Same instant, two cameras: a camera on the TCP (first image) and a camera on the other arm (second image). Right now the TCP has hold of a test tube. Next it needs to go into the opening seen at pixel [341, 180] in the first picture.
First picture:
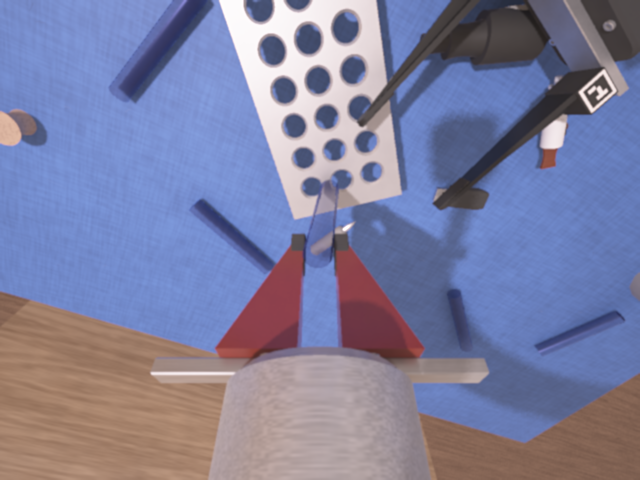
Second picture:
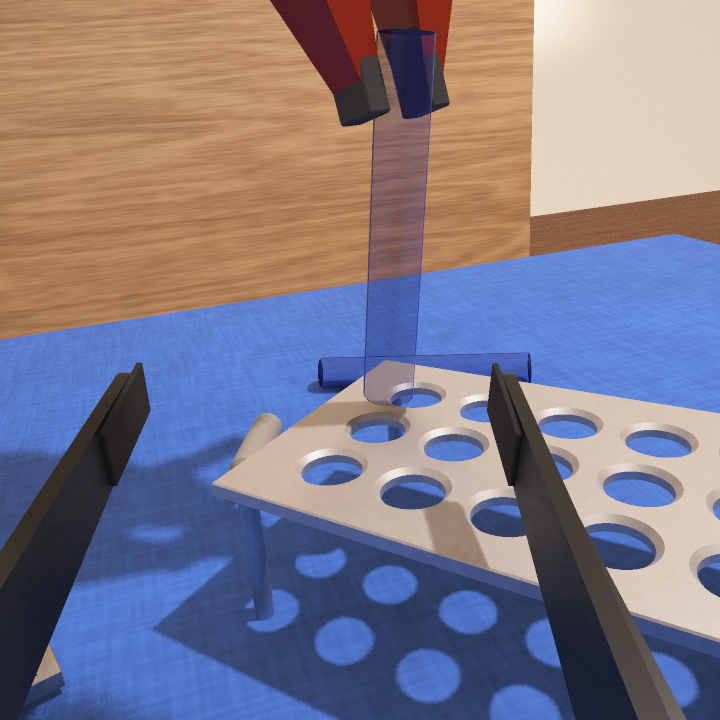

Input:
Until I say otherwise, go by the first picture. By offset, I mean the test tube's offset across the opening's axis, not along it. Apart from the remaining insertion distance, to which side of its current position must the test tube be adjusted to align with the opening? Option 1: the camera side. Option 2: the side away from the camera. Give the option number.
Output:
1
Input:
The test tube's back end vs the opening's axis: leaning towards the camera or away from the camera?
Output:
towards
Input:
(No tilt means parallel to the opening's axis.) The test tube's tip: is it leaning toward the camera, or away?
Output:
away
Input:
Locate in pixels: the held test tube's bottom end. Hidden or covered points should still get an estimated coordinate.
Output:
(329, 188)
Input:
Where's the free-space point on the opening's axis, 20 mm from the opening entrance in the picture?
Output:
(343, 191)
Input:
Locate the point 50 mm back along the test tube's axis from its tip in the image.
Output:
(324, 217)
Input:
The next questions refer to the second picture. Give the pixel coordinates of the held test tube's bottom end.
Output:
(388, 397)
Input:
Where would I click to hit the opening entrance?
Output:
(377, 426)
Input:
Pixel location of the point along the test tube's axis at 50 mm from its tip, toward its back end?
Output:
(397, 213)
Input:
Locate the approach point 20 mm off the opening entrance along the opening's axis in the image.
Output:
(372, 356)
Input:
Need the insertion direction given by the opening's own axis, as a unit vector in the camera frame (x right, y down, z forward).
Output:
[0.07, 0.93, 0.37]
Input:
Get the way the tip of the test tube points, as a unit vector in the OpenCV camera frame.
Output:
[-0.03, 0.94, 0.35]
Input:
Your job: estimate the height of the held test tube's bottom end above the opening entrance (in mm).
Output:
4.1 mm
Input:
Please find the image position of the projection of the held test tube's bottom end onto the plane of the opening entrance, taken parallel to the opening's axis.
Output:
(388, 410)
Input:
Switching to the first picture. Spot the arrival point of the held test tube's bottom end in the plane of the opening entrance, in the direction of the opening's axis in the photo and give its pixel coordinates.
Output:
(329, 186)
